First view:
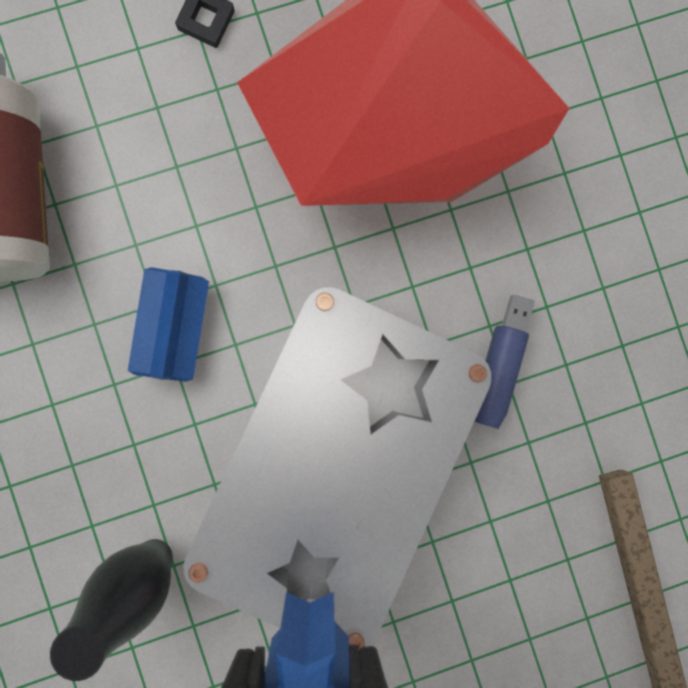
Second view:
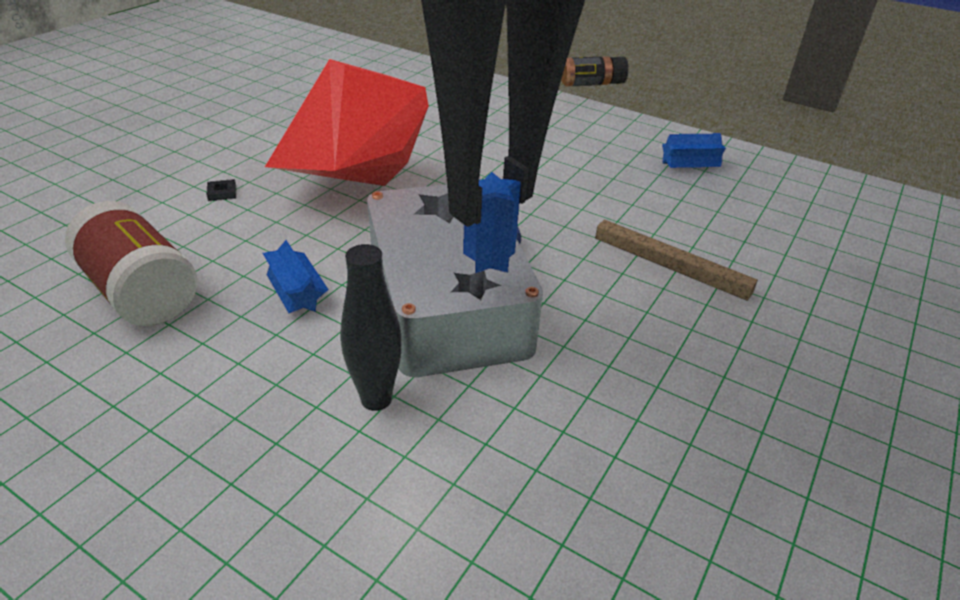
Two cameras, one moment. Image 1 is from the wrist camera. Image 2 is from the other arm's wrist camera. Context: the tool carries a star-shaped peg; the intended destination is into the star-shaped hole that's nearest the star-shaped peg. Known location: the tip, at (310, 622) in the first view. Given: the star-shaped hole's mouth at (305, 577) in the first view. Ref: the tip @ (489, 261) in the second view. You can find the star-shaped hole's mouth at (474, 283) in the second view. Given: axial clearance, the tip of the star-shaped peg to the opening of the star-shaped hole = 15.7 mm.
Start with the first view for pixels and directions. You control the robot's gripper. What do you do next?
Tilt the star-shaped peg's back end 2° nearer to the camera, pivoting on its tip. Twist it 25° clockwise, as seen from its back end. Move the star-shaped peg 1.8 mm to the left and 7.4 mm nearer to the camera. Then push it straight in.
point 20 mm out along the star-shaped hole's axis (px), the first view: (304, 602)
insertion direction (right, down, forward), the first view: [-0.05, 0.03, 1.00]
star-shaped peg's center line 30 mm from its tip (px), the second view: (493, 199)
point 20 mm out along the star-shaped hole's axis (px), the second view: (475, 245)
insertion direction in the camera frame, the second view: [-0.03, 0.77, 0.63]
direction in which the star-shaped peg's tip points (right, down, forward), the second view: [-0.04, 0.74, 0.67]
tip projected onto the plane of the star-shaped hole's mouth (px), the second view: (488, 290)
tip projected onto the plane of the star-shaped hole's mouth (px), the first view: (310, 601)
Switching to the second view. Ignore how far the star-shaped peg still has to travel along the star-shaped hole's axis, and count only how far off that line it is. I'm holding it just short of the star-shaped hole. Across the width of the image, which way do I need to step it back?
To the left.
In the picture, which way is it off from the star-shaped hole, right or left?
right
